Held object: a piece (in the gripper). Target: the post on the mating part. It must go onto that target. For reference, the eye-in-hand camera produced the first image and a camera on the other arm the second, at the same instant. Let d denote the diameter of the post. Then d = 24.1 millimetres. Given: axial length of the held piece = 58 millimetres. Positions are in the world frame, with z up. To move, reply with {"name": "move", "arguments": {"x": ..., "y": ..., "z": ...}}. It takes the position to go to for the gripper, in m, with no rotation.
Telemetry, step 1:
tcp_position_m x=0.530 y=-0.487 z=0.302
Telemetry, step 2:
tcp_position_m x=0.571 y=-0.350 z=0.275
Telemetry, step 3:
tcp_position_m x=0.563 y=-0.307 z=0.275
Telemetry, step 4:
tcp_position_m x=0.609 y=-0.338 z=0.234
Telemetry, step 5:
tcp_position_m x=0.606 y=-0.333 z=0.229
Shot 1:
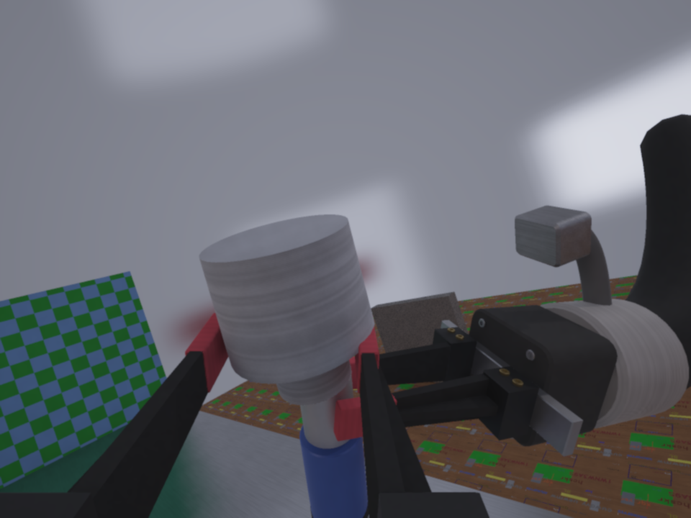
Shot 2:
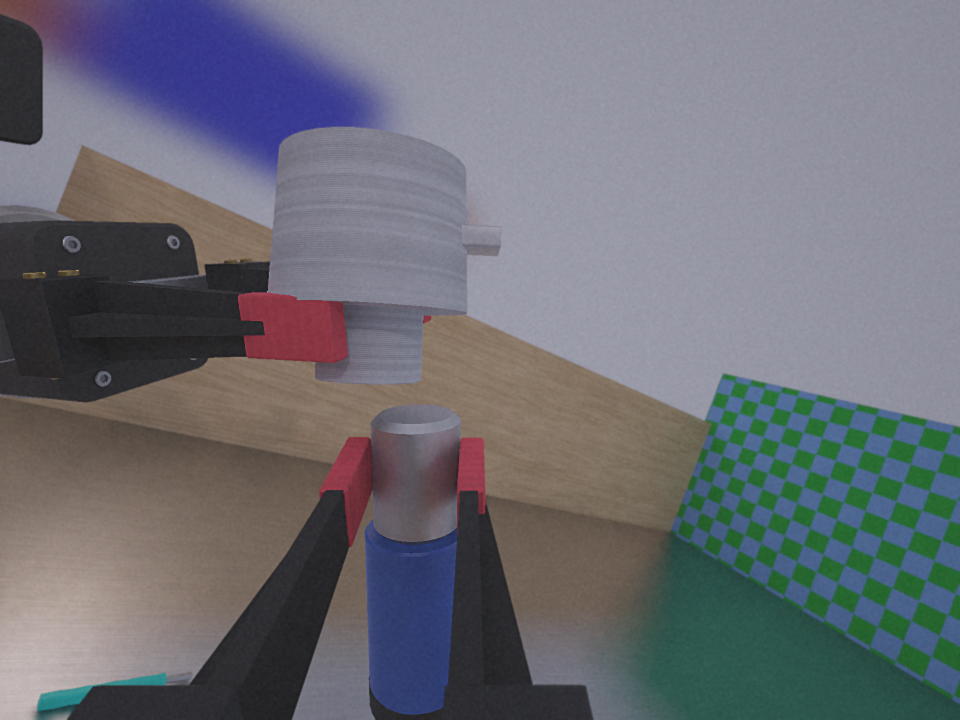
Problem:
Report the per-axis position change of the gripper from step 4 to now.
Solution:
x=-0.003 y=0.005 z=-0.005

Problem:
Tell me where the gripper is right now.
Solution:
x=0.606 y=-0.333 z=0.229
